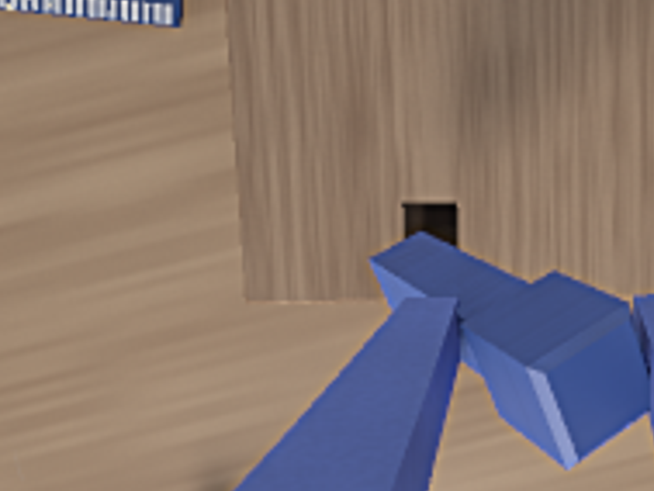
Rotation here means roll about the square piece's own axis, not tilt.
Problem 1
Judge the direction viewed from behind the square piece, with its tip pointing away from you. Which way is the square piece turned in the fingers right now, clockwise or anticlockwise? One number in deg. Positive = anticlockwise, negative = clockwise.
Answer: 21
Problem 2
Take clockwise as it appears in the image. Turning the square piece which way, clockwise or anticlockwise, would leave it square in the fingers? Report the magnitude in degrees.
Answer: 21° clockwise
